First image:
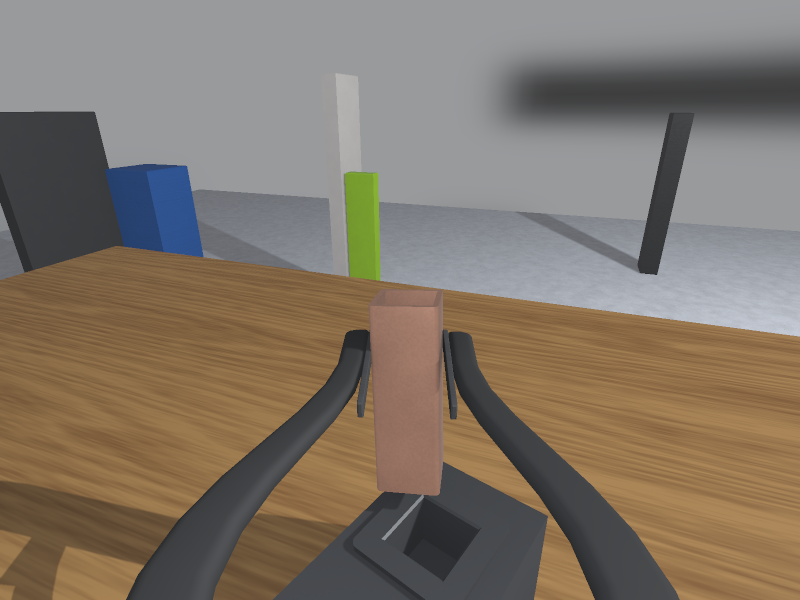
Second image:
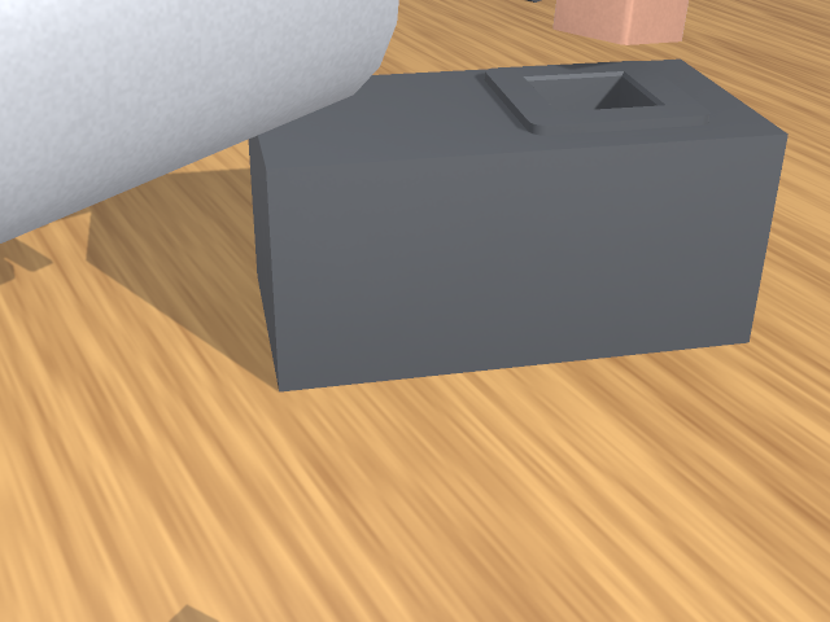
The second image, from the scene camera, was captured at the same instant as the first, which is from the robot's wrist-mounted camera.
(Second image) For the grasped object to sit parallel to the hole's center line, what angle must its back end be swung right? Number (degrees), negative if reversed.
-3
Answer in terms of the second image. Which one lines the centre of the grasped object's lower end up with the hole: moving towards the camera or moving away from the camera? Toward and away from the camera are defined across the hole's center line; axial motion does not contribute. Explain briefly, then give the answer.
The second image: lower end at (617, 35), hole at (592, 90)
The first image: lower end at (411, 473), hole at (432, 533)
Let g be the gap along the axis, d the offset away from the second image's camera, and s the offset to the right in the second image
s ≈ 3.9 mm
In the second image it looks 11.7 mm out along the axis: 0.95 g + 0.3 d = 11.7
In the first image it looks -7.5 mm across the axis (right is positive): -0.58 d + 0.81 s = -7.5
Solving: g = 6.5 mm, d = 18.4 mm
Answer: Towards
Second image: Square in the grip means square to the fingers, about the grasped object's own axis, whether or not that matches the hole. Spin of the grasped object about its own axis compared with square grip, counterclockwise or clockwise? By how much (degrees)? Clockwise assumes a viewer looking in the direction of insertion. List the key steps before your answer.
Across its lower end, its midline runs from (581, 27) to (655, 43)
Square in the fingers, that would run from (577, 27) to (659, 42)
So it's rolled about 8° clockwise
Answer: Clockwise, 8°
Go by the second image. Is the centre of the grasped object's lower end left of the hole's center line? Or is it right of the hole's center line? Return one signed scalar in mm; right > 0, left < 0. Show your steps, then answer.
Lower end at (617, 35), hole at (592, 90)
Gap along the axis ≈ 6.4 mm
Pushed straight in, it lands at (614, 65)
Its miss has a component of 19.1 px right
Scale that way ≈ 4.92 px/mm
Offset = 19.1 / 4.92 = 3.9 mm
Answer: 3.9
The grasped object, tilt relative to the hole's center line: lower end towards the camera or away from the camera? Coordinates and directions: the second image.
Towards
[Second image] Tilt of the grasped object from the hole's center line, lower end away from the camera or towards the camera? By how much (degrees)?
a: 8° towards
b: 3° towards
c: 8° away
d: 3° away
a
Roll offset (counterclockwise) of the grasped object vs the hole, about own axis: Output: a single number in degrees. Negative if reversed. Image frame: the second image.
29
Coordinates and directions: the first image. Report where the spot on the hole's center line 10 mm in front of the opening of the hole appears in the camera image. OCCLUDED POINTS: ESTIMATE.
(433, 508)
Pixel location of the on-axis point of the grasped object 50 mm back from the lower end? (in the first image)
(408, 332)
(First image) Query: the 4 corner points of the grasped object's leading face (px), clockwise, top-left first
(387, 453), (443, 457), (439, 496), (376, 490)
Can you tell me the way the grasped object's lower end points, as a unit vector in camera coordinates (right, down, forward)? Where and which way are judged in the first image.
[0.03, 0.96, 0.26]
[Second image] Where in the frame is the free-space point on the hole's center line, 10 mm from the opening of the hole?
(596, 40)
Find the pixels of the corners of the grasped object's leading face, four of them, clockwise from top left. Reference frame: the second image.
(549, 28), (610, 25), (684, 41), (624, 45)
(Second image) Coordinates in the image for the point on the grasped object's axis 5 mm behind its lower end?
(620, 10)
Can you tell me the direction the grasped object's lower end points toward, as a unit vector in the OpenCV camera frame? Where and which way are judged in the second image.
[-0.08, 0.92, 0.38]
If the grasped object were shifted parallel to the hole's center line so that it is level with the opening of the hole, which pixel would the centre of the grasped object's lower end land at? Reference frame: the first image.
(411, 487)
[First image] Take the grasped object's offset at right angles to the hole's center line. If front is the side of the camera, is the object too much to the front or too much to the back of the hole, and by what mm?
Too much to the back, 17.4 mm.
